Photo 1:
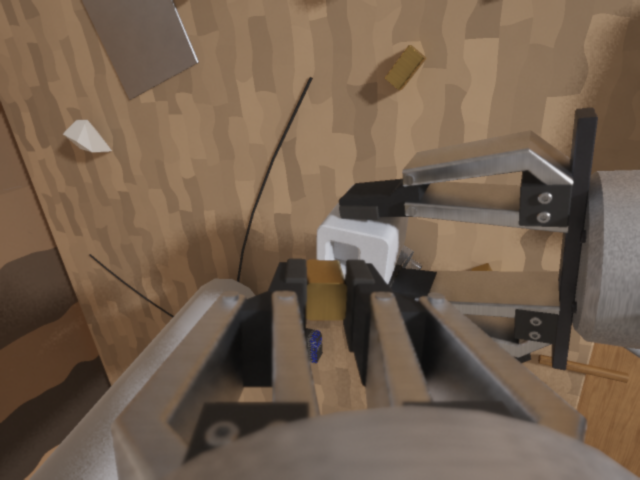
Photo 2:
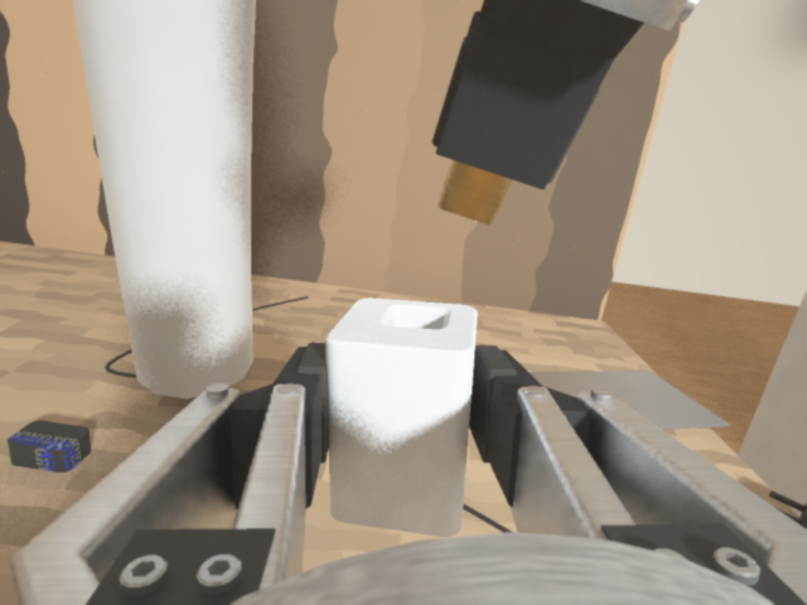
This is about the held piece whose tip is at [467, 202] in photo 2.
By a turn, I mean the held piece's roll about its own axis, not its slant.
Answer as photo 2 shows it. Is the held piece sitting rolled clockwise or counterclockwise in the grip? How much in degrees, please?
0°
